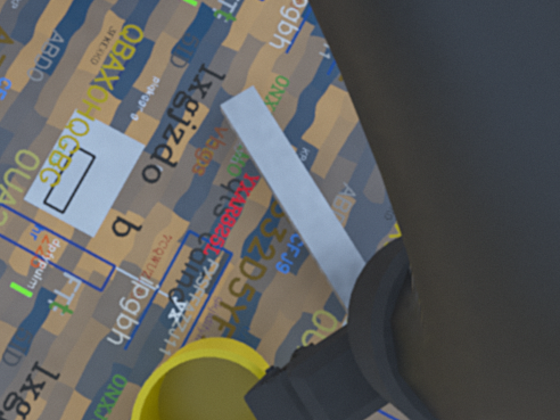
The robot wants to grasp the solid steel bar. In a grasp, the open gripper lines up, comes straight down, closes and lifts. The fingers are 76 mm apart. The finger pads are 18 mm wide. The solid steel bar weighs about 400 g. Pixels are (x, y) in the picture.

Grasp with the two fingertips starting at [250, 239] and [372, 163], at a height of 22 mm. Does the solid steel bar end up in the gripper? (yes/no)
no
